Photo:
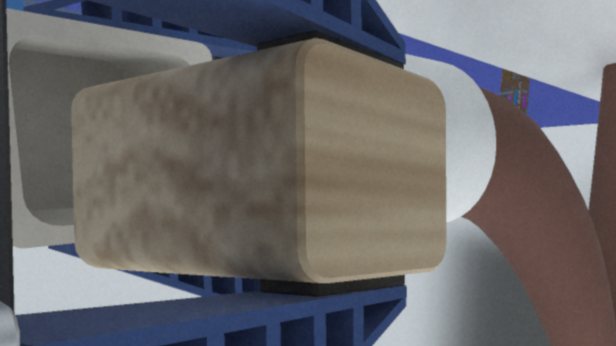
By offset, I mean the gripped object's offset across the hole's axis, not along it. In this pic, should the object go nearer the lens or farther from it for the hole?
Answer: Nearer
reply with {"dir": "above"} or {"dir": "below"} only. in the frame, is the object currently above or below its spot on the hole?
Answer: {"dir": "below"}
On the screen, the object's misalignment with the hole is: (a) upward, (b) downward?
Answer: (b) downward
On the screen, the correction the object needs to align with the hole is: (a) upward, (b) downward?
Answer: (a) upward
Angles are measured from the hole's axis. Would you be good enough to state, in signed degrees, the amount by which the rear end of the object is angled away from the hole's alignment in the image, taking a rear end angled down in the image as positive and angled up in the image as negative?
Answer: -5.5°
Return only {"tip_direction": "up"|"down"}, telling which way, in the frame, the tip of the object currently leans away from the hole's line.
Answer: {"tip_direction": "down"}
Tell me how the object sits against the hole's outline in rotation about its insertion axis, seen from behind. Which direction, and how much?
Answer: Clockwise, 6.0 degrees
